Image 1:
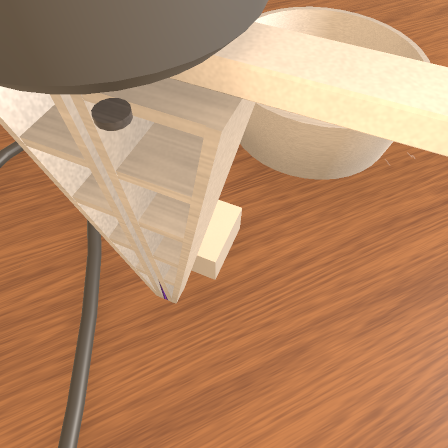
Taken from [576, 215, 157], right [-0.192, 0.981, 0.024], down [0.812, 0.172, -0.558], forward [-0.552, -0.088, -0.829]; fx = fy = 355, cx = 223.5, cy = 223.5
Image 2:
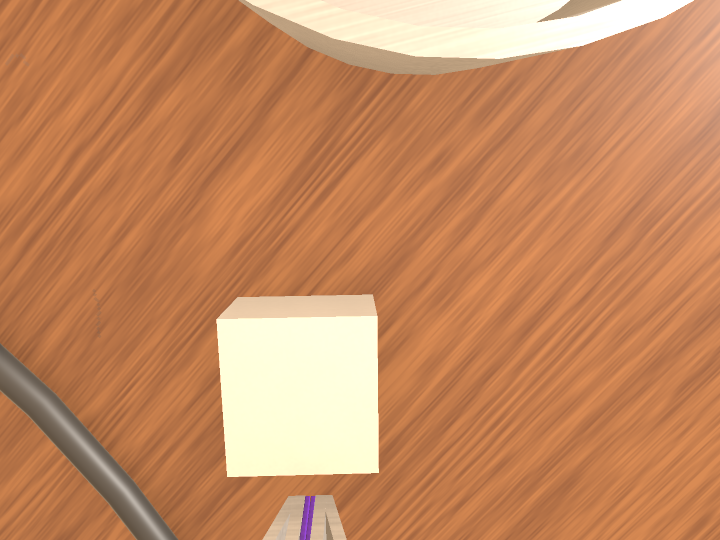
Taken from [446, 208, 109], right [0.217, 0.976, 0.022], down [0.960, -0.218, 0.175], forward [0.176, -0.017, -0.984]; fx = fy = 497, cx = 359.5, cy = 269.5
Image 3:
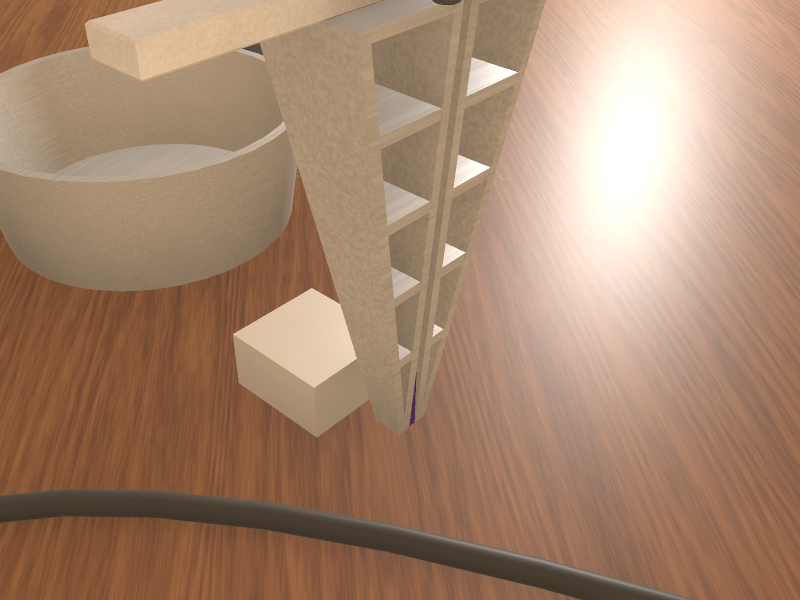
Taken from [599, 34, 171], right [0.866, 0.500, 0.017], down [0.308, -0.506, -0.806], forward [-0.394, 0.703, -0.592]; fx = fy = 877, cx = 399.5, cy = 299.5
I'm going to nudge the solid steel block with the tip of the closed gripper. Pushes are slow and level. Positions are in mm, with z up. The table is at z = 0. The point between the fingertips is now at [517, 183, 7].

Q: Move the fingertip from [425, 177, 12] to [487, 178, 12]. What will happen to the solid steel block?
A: It slides, and turns counterclockwise by about 35° (seen from above).
